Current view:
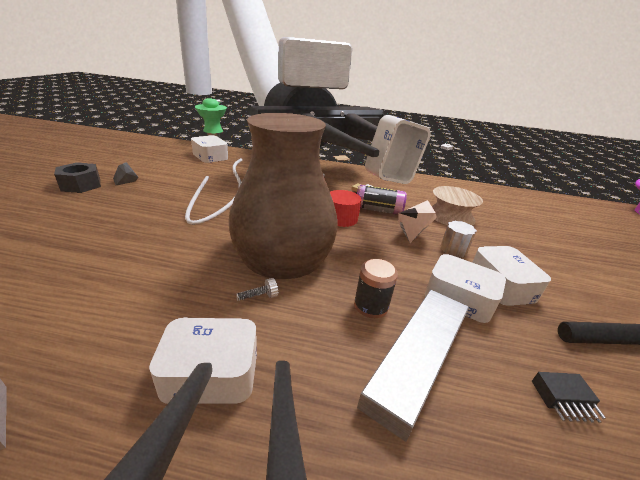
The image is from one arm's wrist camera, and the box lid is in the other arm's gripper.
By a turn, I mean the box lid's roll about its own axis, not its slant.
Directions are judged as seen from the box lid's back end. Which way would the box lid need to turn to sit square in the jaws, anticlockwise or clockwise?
clockwise
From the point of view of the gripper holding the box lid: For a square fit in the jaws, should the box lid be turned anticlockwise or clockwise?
clockwise
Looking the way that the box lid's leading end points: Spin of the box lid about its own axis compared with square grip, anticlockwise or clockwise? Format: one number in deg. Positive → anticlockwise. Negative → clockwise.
14
